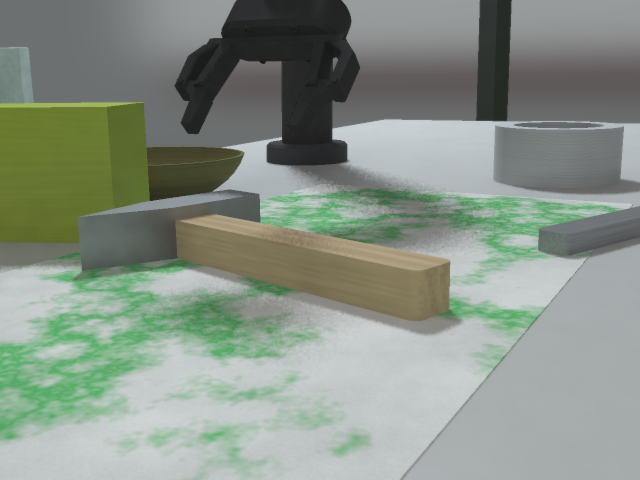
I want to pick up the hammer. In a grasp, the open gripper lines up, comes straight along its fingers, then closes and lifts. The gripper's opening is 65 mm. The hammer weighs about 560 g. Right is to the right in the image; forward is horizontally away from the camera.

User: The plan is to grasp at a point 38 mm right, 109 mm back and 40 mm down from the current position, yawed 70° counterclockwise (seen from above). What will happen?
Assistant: It slips out as the fingers close.
